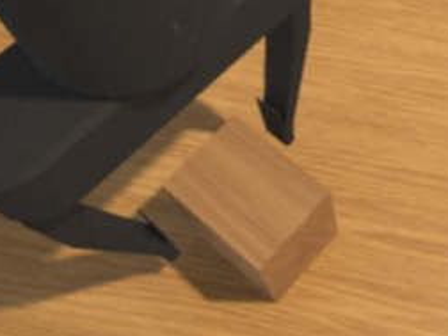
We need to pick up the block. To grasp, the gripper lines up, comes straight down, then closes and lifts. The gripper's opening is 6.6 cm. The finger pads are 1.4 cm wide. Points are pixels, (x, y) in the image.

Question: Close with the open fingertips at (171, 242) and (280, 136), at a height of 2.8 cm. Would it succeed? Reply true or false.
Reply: true
